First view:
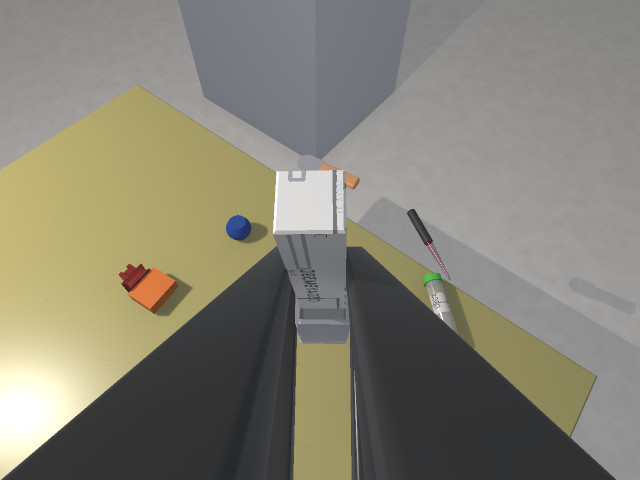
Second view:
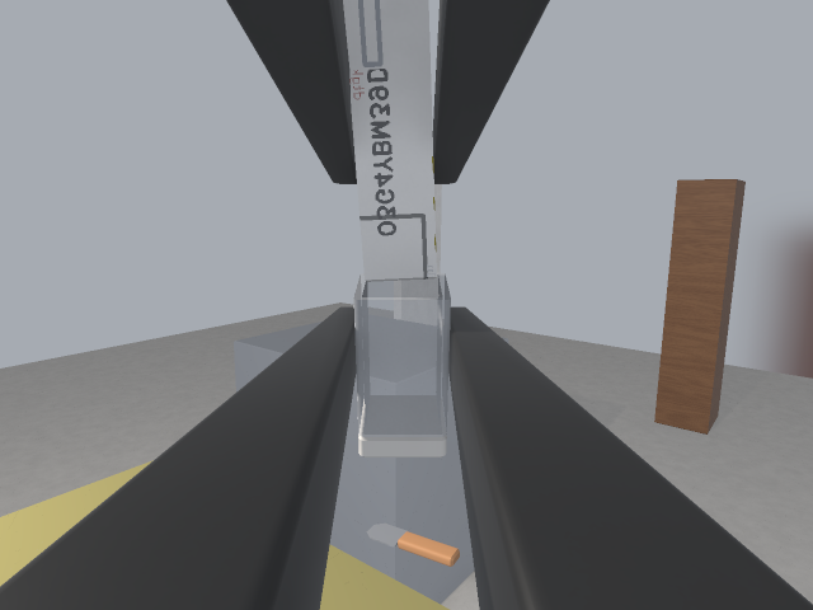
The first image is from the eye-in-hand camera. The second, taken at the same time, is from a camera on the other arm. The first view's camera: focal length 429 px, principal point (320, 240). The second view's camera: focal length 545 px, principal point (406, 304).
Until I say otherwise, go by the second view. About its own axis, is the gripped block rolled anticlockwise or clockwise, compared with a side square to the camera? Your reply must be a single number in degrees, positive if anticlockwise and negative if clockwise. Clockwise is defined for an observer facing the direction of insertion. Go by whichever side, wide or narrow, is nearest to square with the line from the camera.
-1
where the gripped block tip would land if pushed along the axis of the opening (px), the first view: (323, 289)
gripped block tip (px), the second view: (401, 270)
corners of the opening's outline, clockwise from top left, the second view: (367, 274), (438, 274), (442, 297), (361, 297)
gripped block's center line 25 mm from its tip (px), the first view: (319, 265)
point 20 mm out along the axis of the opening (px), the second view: (402, 202)
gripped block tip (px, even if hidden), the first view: (323, 287)
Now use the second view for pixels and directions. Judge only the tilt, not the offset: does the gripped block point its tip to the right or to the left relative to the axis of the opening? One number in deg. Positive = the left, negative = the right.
-3
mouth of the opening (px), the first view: (323, 295)
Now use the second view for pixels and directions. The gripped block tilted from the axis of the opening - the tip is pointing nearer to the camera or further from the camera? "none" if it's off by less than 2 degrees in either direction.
none
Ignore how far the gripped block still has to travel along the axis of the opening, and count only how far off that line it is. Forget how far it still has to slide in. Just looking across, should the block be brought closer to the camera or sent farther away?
closer
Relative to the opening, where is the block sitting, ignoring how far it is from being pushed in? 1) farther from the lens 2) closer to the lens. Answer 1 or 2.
1
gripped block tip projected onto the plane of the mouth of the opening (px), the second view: (401, 282)
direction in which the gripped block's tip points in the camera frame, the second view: [0.05, 0.94, 0.35]
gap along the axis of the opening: 3.0 mm
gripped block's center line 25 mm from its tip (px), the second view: (395, 166)
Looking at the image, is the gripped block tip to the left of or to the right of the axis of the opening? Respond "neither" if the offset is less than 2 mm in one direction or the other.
neither
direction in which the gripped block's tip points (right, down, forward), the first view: [0.05, 0.39, 0.92]
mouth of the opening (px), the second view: (402, 285)
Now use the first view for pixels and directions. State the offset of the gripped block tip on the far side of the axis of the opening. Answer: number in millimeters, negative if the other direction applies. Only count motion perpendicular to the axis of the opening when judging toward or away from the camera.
2.5
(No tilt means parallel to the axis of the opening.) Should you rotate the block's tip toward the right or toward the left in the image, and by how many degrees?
Toward the left, 3°
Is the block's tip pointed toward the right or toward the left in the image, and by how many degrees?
Toward the right, 3°
